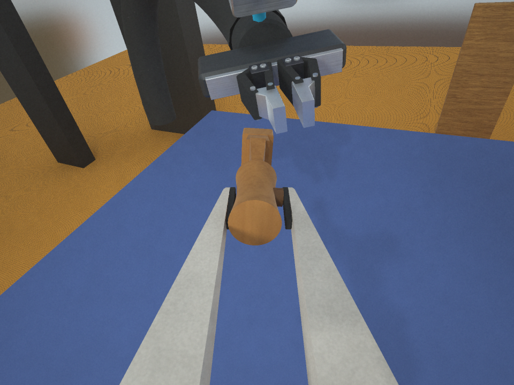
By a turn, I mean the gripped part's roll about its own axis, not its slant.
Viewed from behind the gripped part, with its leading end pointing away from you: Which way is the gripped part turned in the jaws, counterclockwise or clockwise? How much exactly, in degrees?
clockwise, 3 degrees
